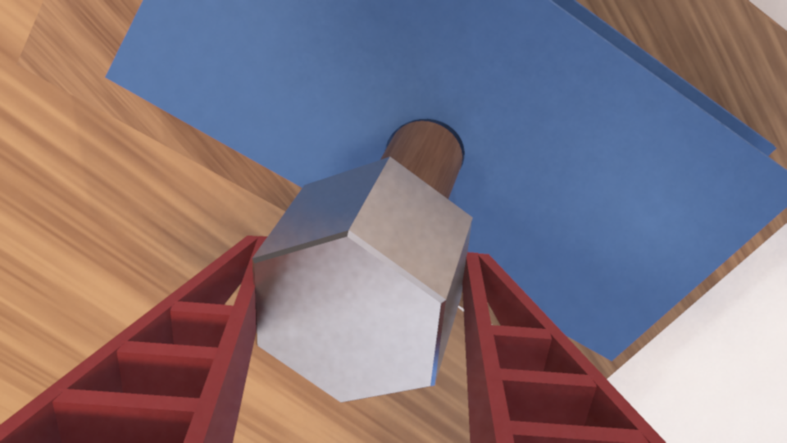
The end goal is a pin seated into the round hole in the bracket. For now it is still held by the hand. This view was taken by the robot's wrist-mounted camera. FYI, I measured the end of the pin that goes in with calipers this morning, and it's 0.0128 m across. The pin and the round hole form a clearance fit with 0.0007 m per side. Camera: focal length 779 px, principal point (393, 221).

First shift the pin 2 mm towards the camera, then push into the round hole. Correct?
Not yet. That move goes the wrong way. Swing the pin's tail end 13 degrees right, pivoting on its tip. Shift the pin 2 mm away from the camera. Then guide it straight in.
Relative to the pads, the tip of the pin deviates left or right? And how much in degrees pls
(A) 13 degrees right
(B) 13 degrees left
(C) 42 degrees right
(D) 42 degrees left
A
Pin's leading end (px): (425, 155)
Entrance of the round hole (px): (424, 154)
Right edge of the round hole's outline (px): (464, 153)
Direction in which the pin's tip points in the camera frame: [0.25, -0.52, 0.82]
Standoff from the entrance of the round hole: 4 mm
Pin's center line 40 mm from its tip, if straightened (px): (430, 304)
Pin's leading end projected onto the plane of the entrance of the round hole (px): (425, 145)
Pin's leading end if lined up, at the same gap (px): (424, 165)
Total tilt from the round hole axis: 13 degrees
